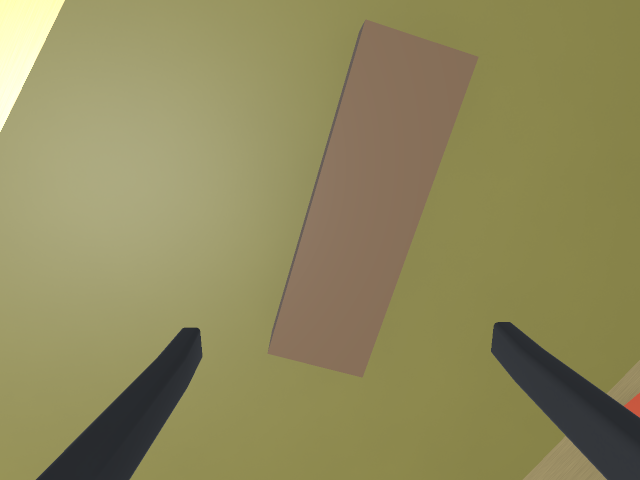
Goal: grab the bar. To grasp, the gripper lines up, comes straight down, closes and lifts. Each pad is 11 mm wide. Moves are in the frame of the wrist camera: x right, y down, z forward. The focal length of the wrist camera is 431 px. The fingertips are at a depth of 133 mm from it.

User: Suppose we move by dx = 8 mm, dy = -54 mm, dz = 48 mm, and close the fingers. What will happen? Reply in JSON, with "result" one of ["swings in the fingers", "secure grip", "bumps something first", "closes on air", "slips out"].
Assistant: {"result": "secure grip"}
